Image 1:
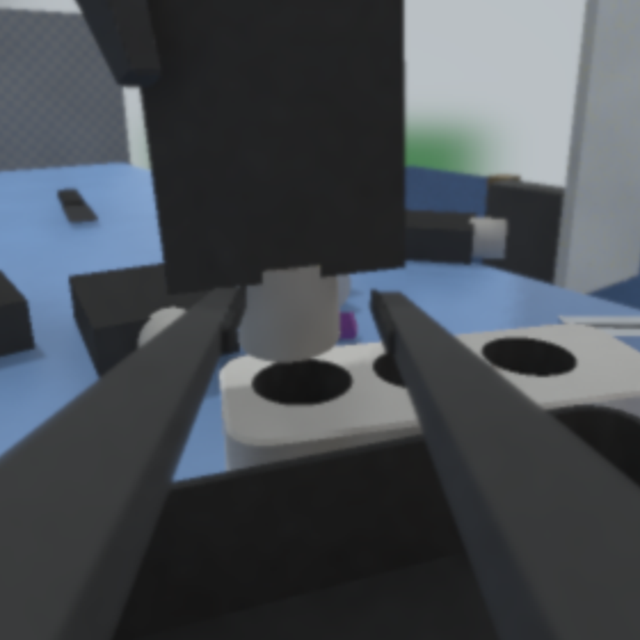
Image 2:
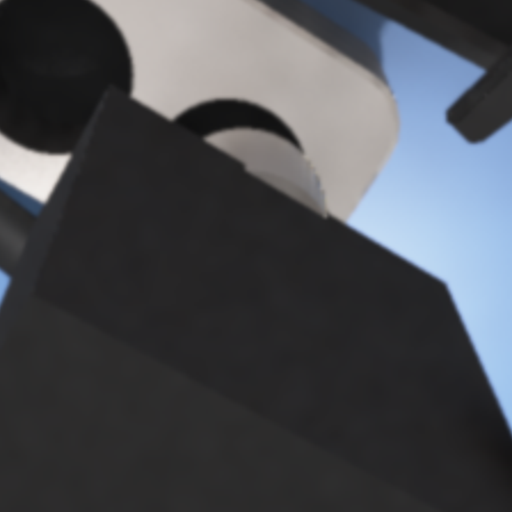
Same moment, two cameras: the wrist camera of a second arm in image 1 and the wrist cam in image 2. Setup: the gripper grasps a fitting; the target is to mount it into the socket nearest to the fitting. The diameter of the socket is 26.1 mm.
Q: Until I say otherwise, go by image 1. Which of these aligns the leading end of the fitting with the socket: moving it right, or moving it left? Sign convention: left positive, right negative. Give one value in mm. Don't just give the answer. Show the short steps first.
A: Leading end at [290, 340], socket at [302, 380]
Gap along the axis ≈ 11.9 mm
Pushed straight in, it lands at [291, 382]
Its miss has a component of 11.1 px left
Scale that way ≈ 3.8 px/mm
Offset = 11.1 / 3.8 = 2.9 mm
Answer: -2.9
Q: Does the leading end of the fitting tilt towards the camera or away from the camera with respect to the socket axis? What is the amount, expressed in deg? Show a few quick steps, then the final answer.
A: If it were straight, the fitting would be seen about 66° from end-on
It's seen about 66° from end-on
Its back end leans 66 - 66 = 0°
Answer: 0°
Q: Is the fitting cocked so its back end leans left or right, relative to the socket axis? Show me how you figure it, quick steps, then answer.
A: Leading end at [290, 340]
50 mm back along its center line: [276, 142]
If it were straight, that would be at [285, 142]
The difference has a component of 9.1 px left
At about 4.34 px/mm, that's 9.1 / 4.34 = 2.1 mm
Its back end leans asin(2.1 / 50) = 2° that way, so its leading end points right
Answer: Left
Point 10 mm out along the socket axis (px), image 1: [301, 345]
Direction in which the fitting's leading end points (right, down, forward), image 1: [0.04, 0.95, 0.31]
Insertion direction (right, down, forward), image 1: [0.00, 0.95, 0.30]
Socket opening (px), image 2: [227, 179]
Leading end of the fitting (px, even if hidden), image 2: [242, 207]
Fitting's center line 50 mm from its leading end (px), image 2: [248, 338]
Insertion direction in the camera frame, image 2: [0.03, -0.44, 0.90]
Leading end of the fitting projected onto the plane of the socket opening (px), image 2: [244, 186]
